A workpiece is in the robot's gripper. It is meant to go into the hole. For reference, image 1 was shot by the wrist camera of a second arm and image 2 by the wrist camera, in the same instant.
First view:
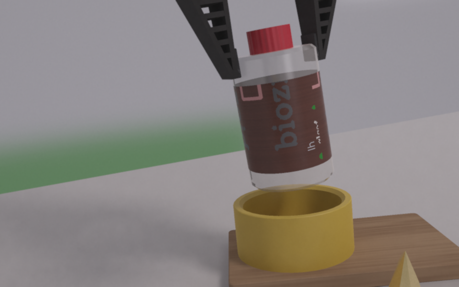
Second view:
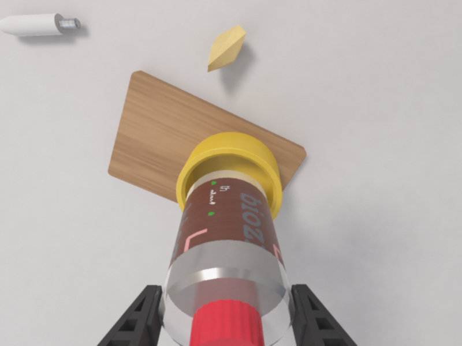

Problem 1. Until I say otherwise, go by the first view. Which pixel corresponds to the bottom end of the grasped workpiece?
[292, 178]

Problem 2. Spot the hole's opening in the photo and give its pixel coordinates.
[291, 199]

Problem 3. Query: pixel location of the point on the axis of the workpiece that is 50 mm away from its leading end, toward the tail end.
[277, 90]

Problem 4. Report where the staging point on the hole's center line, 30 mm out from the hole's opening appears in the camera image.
[287, 146]

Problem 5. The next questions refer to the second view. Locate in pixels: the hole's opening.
[228, 197]

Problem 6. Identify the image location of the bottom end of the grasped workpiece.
[226, 204]

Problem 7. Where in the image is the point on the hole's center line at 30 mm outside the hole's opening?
[223, 228]

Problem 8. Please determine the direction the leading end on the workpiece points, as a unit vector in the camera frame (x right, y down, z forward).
[-0.01, -0.46, 0.89]

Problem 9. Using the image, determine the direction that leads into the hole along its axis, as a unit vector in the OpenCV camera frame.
[0.08, -0.46, 0.88]

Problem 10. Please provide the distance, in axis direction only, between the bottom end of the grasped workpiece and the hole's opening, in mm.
12.3 mm

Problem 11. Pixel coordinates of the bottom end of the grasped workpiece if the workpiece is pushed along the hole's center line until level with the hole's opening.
[228, 193]

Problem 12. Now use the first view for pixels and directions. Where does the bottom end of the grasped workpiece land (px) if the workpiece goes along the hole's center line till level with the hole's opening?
[294, 200]

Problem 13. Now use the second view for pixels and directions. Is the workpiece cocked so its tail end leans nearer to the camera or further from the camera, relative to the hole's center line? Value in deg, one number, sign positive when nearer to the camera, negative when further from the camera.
0.9

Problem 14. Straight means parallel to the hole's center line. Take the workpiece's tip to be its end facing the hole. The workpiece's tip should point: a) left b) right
b

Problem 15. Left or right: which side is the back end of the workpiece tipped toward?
Right

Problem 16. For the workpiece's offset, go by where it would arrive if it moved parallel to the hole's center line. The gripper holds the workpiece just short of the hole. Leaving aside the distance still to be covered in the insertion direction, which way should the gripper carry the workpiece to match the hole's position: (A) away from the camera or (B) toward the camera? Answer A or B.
A

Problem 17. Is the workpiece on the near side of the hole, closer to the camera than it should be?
Yes
